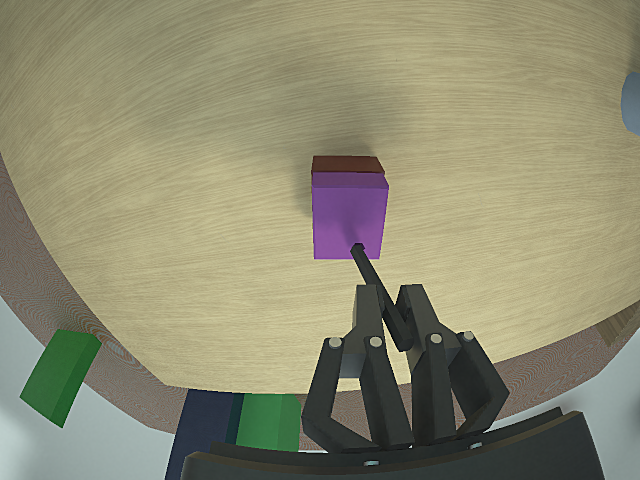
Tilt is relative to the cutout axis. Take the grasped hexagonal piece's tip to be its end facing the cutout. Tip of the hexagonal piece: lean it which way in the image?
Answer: Right
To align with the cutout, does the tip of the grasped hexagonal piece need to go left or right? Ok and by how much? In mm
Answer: Right, 1.4 mm
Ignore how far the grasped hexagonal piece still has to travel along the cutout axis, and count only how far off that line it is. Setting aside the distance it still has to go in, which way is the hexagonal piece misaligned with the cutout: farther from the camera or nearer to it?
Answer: Nearer
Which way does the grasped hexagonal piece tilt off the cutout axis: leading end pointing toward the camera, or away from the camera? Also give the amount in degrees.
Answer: Away, 6°
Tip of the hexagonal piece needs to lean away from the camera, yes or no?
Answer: No
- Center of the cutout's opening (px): [358, 248]
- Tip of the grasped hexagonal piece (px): [356, 250]
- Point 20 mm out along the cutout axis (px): [361, 267]
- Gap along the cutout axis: 6.7 mm
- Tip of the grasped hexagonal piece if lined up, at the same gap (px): [359, 254]
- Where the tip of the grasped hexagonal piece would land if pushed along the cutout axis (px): [355, 244]
